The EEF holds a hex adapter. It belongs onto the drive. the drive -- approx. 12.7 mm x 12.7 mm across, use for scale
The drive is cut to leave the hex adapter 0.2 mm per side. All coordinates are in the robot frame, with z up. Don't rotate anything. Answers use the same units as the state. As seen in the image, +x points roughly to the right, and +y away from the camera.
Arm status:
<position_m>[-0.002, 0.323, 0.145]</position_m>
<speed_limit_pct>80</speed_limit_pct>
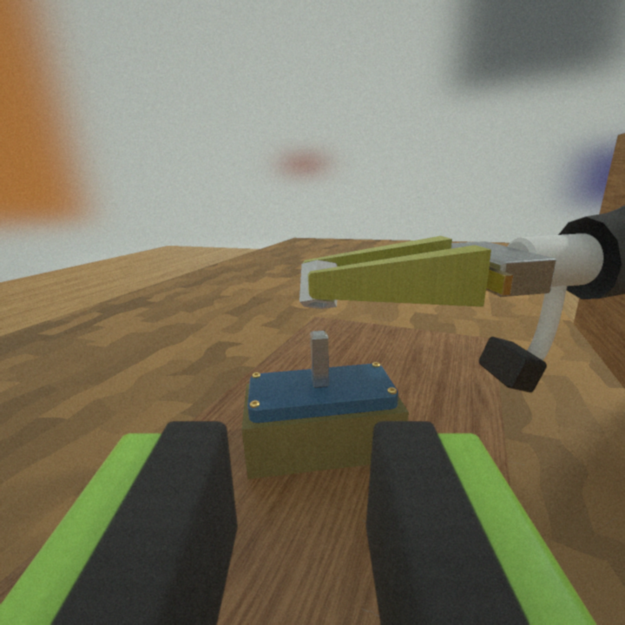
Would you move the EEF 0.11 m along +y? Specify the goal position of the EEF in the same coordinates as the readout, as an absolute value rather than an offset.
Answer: [-0.002, 0.433, 0.145]
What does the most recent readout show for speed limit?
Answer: 80%
